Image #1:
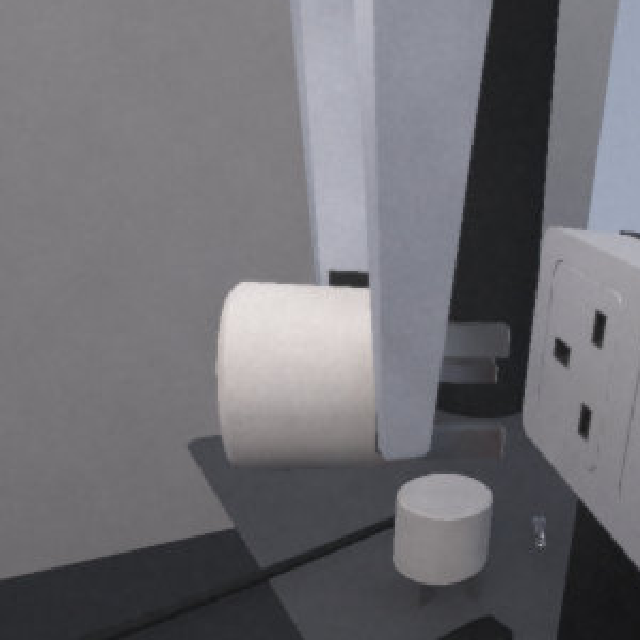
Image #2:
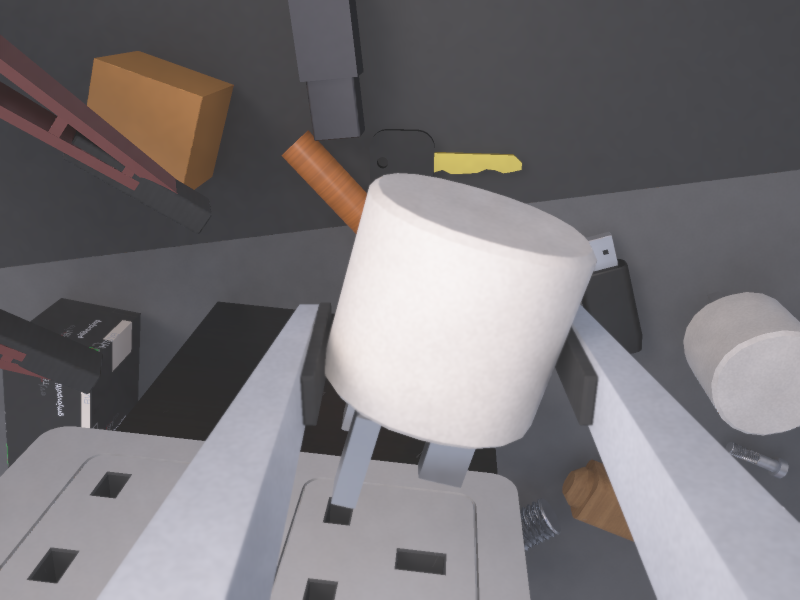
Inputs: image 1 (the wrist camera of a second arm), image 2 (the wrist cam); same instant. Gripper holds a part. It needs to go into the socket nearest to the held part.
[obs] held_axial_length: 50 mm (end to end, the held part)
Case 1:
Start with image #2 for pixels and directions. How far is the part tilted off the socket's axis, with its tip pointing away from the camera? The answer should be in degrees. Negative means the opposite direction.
-2.2

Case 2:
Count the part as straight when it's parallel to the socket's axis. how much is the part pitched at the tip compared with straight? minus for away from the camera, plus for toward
+2.2°

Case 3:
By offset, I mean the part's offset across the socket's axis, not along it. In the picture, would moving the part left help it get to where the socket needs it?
Yes

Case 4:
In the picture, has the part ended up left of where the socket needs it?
No

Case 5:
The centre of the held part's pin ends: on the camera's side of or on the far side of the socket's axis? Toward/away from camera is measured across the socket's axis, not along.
Far side

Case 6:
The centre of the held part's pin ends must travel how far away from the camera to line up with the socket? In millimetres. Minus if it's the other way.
-4.4

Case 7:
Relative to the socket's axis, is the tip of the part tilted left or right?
Left

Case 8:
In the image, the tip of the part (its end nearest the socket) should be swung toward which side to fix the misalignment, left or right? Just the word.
right

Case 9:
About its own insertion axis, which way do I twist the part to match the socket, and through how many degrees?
Clockwise, through 4.3 degrees.

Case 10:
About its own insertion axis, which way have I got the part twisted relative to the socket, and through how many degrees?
Counterclockwise, through 4.3 degrees.
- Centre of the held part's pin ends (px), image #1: (499, 378)
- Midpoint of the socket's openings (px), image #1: (574, 362)
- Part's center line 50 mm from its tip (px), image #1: (238, 375)
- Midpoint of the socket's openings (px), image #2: (380, 556)
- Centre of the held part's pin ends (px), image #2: (398, 469)
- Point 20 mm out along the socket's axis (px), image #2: (388, 468)
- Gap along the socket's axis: 16.7 mm
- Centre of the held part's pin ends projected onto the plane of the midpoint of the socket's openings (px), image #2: (392, 540)
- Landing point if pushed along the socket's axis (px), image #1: (568, 377)

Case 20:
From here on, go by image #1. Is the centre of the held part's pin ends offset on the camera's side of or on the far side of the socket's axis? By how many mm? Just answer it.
Far side, 3.2 mm

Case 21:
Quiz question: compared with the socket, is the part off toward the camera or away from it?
Away from it
